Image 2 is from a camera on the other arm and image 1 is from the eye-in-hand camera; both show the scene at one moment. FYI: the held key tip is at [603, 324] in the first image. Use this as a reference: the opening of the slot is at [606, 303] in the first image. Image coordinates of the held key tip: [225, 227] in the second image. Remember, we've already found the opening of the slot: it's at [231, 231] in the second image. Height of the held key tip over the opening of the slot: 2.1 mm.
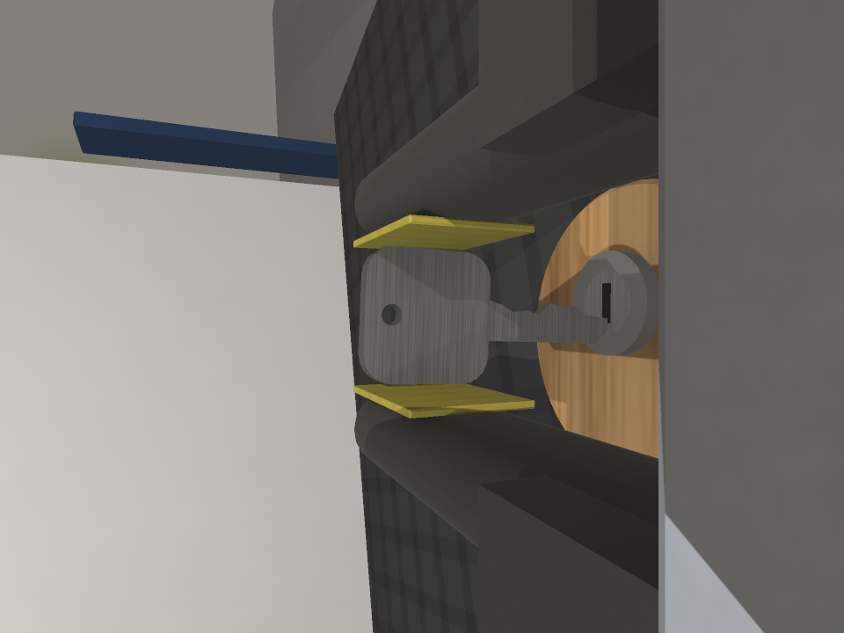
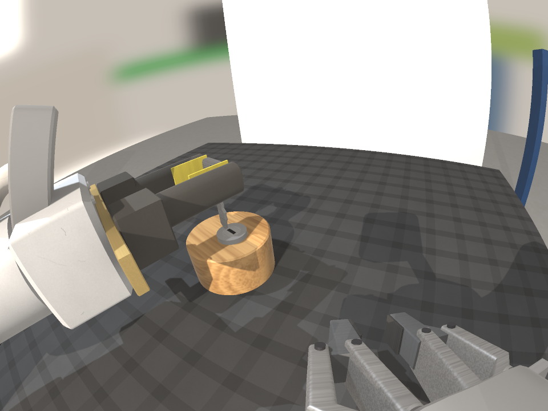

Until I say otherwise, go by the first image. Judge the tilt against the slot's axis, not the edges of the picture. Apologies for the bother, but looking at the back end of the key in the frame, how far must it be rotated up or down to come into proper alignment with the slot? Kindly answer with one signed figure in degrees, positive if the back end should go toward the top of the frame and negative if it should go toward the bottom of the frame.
-2.3°

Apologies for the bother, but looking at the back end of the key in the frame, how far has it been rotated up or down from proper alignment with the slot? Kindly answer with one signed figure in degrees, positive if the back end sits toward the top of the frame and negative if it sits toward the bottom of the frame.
+2.3°

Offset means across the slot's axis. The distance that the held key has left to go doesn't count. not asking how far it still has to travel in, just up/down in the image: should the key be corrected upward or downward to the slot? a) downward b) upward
b

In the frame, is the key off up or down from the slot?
down

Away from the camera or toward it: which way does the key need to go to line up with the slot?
away

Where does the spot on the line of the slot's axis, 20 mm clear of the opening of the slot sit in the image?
[532, 302]

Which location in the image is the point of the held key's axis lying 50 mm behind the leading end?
[391, 314]

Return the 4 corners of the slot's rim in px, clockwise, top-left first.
[602, 283], [611, 282], [610, 323], [602, 323]

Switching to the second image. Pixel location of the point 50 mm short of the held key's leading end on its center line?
[213, 167]

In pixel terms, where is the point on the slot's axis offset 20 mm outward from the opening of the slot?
[226, 208]

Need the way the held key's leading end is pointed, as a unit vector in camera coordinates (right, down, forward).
[0.08, 0.86, 0.50]

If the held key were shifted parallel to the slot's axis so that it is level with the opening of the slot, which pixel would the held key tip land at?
[226, 230]

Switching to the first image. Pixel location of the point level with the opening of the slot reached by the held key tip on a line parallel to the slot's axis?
[610, 324]

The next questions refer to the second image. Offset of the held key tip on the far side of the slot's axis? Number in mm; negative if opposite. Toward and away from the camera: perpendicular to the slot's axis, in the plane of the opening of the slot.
4

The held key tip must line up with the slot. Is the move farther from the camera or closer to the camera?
Closer
